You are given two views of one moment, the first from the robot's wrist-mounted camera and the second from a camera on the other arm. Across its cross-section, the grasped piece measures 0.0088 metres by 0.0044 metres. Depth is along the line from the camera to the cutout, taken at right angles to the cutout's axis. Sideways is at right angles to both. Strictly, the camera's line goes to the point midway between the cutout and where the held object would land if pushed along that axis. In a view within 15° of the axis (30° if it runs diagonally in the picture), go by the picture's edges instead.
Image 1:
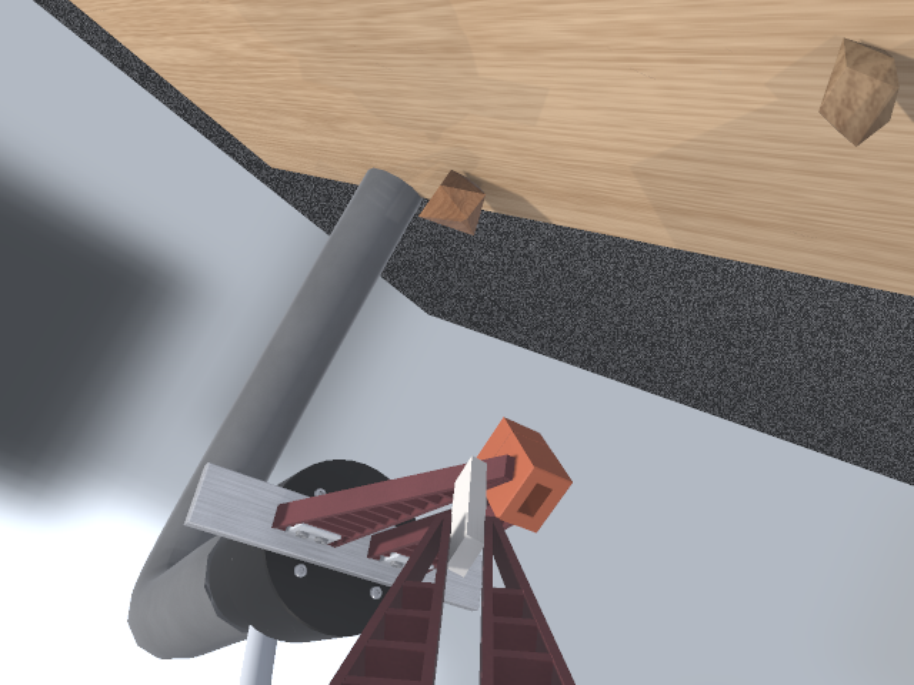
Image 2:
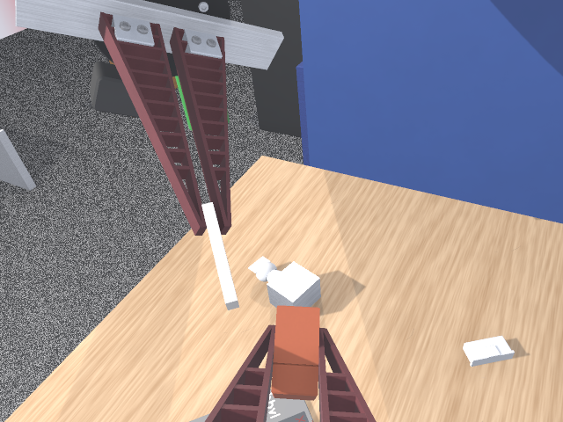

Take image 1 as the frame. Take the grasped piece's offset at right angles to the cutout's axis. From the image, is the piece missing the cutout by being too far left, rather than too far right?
Yes
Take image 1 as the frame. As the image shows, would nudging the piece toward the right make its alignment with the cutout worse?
No
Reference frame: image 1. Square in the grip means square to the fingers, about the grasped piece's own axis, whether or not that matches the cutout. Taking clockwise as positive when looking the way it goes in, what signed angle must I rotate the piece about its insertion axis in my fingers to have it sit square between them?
-26°
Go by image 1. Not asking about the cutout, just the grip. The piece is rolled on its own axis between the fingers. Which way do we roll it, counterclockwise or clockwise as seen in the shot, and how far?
Counterclockwise, 26°
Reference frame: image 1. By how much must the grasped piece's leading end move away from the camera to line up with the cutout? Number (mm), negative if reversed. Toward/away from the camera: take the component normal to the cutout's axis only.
20.6
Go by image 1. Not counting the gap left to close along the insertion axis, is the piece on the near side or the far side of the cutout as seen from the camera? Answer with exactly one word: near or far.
near
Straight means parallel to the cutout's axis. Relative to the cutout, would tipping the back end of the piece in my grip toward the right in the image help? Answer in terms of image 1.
Yes
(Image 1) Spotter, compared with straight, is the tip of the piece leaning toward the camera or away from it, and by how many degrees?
Away from the camera, 17°
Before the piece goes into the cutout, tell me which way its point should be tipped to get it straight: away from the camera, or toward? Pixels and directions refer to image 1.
Toward
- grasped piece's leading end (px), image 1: (470, 472)
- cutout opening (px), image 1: (535, 501)
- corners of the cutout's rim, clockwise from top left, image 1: (537, 483), (553, 490), (533, 517), (517, 511)
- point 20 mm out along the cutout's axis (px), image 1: (562, 548)
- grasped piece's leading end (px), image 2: (232, 305)
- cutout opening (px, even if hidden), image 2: (298, 313)
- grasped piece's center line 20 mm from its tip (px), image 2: (220, 256)
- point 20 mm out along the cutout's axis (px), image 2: (300, 260)
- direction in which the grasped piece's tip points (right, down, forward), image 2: [0.28, 0.85, -0.44]
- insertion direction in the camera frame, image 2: [-0.06, 0.89, -0.44]
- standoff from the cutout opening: 1.9 mm
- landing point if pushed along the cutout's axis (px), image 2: (232, 310)
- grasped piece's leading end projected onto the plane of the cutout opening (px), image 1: (469, 468)
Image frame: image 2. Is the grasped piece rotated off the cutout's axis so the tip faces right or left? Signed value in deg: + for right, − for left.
20
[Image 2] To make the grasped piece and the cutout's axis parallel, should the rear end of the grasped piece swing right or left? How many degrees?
20 degrees right
